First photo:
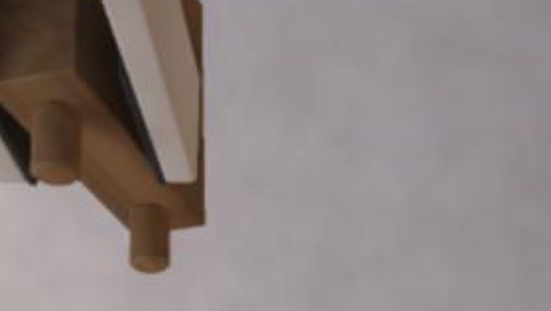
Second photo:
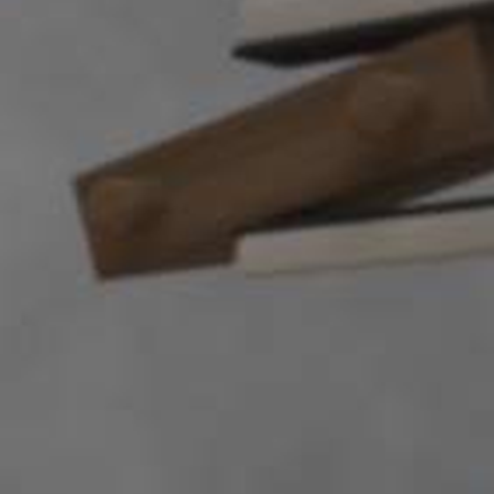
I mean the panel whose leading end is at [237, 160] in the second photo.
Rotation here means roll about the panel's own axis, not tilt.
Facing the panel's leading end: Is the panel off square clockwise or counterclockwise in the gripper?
counterclockwise
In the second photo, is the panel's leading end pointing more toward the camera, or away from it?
toward
